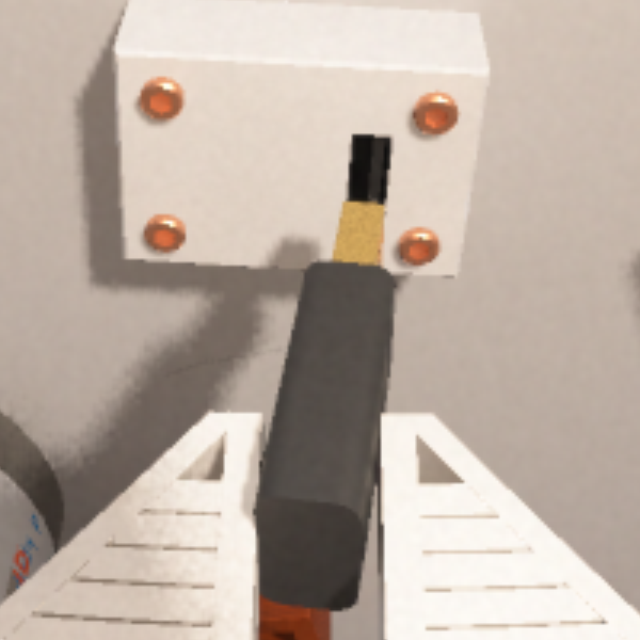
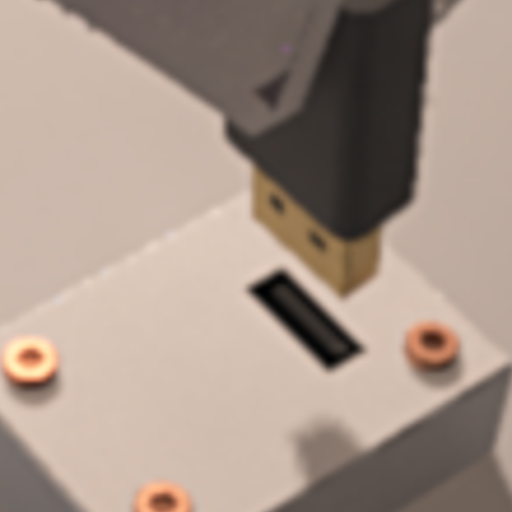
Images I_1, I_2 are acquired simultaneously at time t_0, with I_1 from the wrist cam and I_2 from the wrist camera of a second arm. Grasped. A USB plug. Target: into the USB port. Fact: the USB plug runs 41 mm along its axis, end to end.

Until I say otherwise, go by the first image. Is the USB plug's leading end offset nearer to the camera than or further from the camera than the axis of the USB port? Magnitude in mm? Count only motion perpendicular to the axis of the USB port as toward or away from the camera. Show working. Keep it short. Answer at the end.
The first image: tip at (362, 244), USB port at (368, 178)
The second image: tip at (315, 245), USB port at (305, 318)
Let g be the gap along the axis, d the offset away from the first image's camera, and s the offset to the right in the first image
s ≈ -0.9 mm
In the first image it looks 7.2 mm out along the axis: 0.59 g + 0.8 d = 7.2
In the second image it looks 6.4 mm out along the axis: 0.63 g - 0.48 d + 0.61 s = 6.4
Solving: g = 11.5 mm, d = 0.6 mm
Answer: 0.6 mm further
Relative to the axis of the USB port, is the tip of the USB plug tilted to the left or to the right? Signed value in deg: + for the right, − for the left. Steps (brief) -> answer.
Tip at (362, 244)
30 mm back along its center line: (325, 456)
If it were straight, that would be at (367, 453)
The difference has a component of 41.8 px to the left
At about 11.09 px/mm, that's 41.8 / 11.09 = 3.8 mm
Its tail end leans asin(3.8 / 30) = 7° that way, so its tip points to the right
Answer: 7
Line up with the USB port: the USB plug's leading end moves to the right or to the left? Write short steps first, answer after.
Tip at (362, 244), USB port at (368, 178)
Gap along the axis ≈ 11.4 mm
Pushed straight in, it lands at (361, 182)
Its miss has a component of 7.3 px to the left
Scale that way ≈ 8.59 px/mm
Offset = 7.3 / 8.59 = 0.8 mm
Answer: right
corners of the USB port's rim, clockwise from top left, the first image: (351, 134), (393, 136), (384, 220), (344, 218)
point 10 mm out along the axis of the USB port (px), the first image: (370, 232)
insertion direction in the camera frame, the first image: [0.00, -0.51, 0.86]
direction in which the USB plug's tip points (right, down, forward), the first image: [0.13, -0.52, 0.84]
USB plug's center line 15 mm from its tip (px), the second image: (319, 142)
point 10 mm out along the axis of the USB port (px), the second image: (316, 247)
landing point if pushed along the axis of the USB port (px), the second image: (302, 327)
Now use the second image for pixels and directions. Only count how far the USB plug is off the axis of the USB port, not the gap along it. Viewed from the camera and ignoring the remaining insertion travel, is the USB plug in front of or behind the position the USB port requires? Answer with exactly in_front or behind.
in_front
